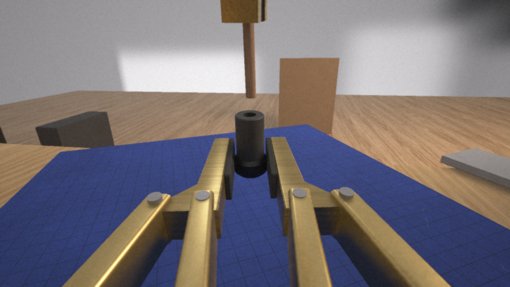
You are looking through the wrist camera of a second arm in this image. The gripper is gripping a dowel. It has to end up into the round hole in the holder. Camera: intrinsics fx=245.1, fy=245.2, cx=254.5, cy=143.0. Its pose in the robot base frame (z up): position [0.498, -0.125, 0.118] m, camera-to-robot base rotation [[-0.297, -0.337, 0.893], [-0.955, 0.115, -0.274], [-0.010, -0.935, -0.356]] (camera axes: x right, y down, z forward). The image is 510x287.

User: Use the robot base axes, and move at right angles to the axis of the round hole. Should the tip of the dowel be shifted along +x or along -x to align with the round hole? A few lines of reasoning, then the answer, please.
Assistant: Move right ≈ -0.8 mm, along [-0.28, -0.96, 0.00]
Move to the far side ≈ 2.8 mm, along [0.96, -0.27, 0.10]
x: -0.8 × -0.28 + 2.8 × 0.96 = 2.9 mm
Answer: +x

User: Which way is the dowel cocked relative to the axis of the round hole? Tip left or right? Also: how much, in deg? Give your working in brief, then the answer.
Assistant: Tip at (251, 97)
20 mm back along its center line: (249, 44)
If it were straight, that would be at (250, 45)
The difference has a component of 1.0 px left
At about 2.66 px/mm, that's 1.0 / 2.66 = 0.4 mm
Its rear end leans asin(0.4 / 20) = 1° that way, so its tip points right
Answer: Right, 1°

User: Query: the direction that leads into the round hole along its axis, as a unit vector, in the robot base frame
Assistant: [0.09, -0.03, -1.00]

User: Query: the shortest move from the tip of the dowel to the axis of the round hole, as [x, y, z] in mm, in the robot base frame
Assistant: [2.9, 0.0, 0.3]

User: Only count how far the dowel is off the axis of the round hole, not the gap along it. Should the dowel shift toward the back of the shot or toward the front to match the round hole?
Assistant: Toward the back

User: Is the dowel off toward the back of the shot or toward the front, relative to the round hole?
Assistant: Toward the front
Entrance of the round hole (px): (249, 114)
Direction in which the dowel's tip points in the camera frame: [0.03, 0.93, 0.37]
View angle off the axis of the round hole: 70°
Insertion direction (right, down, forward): [0.01, 0.90, 0.44]
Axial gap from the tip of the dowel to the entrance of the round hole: 8.4 mm
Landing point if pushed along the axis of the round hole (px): (251, 116)
